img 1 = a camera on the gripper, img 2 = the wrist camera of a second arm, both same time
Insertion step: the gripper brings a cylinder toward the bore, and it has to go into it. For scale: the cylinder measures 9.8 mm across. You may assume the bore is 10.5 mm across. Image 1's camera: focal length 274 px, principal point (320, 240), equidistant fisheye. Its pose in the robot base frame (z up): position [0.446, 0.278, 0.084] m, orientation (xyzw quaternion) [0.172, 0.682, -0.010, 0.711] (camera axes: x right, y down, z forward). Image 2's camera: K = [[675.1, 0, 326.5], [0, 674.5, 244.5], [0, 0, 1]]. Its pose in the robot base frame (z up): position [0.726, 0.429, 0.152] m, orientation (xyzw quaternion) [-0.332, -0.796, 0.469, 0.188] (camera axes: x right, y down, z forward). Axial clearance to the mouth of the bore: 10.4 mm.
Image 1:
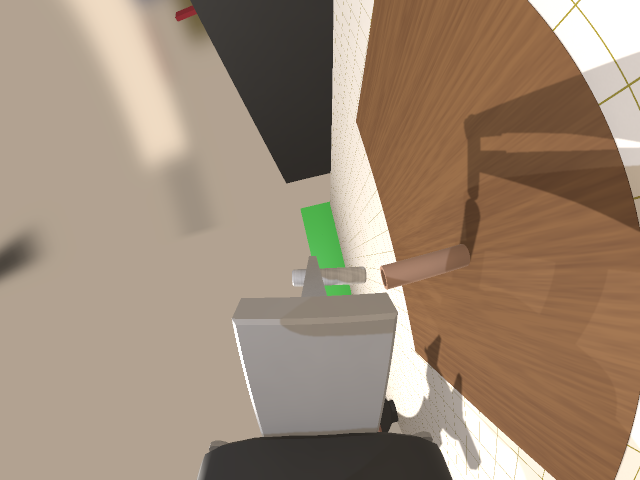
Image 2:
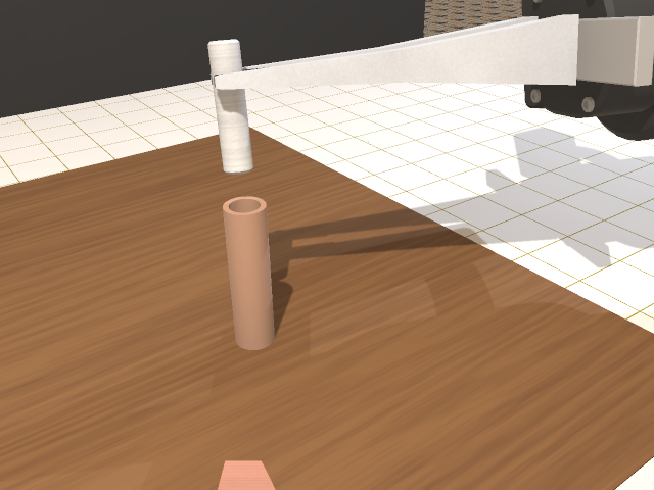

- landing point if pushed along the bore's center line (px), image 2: (241, 200)
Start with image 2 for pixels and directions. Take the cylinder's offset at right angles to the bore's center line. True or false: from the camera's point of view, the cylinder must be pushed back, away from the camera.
False
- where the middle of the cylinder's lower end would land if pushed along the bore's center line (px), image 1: (382, 270)
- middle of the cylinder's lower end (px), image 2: (238, 171)
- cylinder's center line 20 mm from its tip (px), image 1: (330, 276)
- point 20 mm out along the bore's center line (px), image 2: (239, 148)
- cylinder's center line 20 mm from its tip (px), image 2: (231, 110)
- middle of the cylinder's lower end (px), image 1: (365, 274)
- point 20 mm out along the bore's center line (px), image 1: (350, 286)
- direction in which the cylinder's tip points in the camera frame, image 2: [0.08, 0.95, 0.31]
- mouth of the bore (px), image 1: (383, 277)
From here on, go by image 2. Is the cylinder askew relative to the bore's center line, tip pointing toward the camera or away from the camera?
toward
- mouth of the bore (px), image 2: (244, 205)
